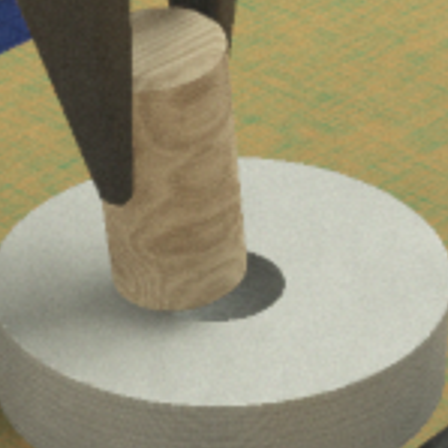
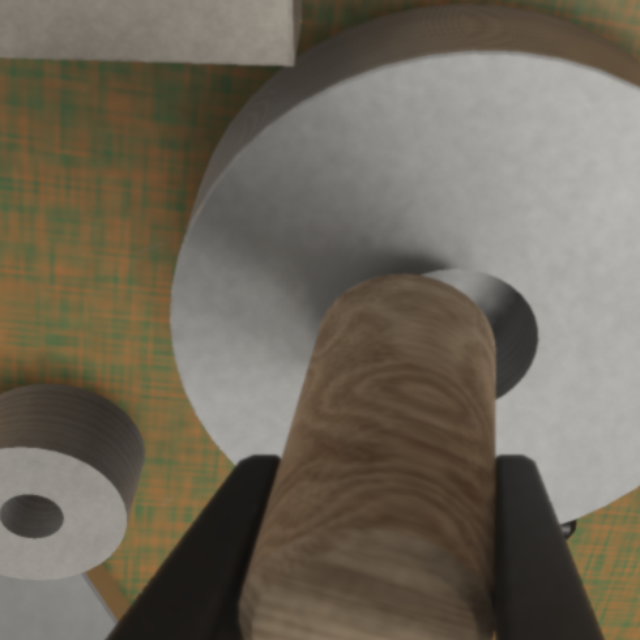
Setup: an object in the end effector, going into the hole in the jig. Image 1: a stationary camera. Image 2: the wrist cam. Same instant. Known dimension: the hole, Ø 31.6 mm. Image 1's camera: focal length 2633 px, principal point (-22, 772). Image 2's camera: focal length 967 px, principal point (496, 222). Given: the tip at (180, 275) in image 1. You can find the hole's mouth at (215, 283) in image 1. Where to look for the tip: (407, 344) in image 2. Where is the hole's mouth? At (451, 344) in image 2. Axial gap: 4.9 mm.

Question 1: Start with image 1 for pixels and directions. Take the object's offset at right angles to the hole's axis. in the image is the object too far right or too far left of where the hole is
too far left
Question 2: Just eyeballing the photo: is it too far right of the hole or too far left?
It's too far left.
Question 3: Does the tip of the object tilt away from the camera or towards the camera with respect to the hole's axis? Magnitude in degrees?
5° away
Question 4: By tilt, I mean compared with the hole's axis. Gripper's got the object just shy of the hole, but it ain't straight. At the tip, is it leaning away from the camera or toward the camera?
Away
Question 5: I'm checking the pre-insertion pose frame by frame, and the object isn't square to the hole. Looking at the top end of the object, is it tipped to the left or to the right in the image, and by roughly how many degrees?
To the left, about 5°
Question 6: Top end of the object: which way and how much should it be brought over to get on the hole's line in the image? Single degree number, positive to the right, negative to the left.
5°
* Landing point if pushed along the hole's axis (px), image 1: (180, 294)
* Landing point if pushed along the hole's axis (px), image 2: (406, 327)
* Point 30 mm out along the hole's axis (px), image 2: (468, 461)
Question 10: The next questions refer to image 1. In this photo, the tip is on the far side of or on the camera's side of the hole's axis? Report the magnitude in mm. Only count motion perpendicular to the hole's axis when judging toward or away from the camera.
4.3 mm to the camera's side
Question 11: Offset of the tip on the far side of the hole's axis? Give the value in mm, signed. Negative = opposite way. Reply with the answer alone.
-4.3
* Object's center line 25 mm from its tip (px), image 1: (169, 182)
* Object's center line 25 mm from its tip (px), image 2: (393, 440)
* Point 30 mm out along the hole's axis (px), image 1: (216, 165)
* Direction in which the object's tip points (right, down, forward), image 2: [0.00, -0.46, 0.89]
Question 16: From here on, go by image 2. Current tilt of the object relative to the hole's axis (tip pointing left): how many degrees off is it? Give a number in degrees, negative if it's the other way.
-7
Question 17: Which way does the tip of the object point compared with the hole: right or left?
Right
